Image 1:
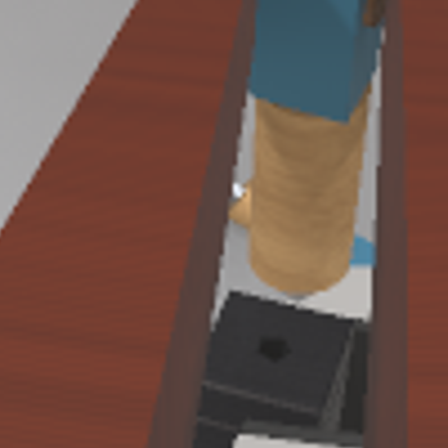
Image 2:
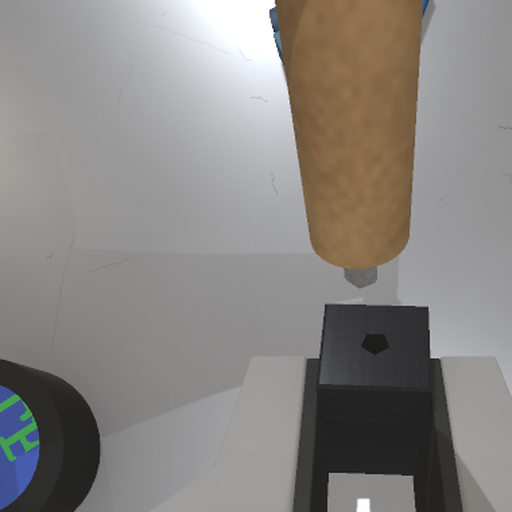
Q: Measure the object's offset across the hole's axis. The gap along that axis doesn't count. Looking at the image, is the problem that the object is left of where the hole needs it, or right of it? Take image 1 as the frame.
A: It's right of it.
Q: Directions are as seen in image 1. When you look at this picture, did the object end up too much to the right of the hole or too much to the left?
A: right
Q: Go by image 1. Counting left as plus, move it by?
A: 2 mm
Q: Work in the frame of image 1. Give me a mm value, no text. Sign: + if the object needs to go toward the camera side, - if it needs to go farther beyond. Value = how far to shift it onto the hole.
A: -2
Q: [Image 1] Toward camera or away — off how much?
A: 2 mm toward the camera.
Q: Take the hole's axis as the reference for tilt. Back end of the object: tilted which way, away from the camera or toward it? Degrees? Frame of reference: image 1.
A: Toward the camera, 2°
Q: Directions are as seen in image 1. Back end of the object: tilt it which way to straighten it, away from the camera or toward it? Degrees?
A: Away from the camera, 2°
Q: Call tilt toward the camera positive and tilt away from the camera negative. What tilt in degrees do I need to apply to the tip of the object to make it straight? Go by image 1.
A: +2°
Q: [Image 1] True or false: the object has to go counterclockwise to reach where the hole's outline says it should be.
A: True.
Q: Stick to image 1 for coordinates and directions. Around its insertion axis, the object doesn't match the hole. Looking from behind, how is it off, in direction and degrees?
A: Clockwise by 6°
